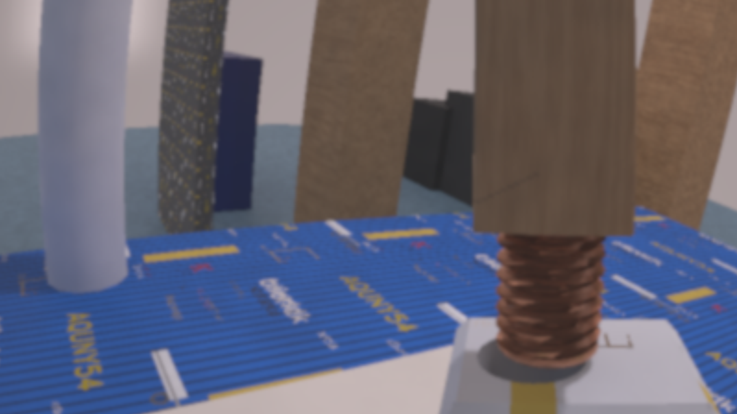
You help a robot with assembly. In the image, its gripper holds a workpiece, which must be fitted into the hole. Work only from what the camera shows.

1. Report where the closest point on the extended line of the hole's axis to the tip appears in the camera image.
(532, 344)
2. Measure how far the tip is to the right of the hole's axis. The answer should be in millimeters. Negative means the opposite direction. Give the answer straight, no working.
2.4
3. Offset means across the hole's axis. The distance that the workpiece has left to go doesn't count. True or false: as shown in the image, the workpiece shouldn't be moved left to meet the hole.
False
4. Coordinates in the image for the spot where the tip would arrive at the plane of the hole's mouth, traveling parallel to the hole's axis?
(547, 357)
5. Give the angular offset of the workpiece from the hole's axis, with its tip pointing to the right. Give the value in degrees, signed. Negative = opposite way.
0
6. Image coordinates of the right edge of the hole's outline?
(586, 358)
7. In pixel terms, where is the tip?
(547, 345)
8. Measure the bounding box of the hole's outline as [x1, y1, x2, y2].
[477, 332, 586, 383]
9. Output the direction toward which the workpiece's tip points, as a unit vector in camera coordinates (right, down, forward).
[0.02, 0.92, 0.38]
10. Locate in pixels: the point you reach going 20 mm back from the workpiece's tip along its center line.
(552, 216)
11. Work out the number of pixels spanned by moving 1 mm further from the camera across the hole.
3.0
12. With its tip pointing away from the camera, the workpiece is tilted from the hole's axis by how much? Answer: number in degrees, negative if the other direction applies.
0
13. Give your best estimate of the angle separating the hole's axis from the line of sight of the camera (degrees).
62°
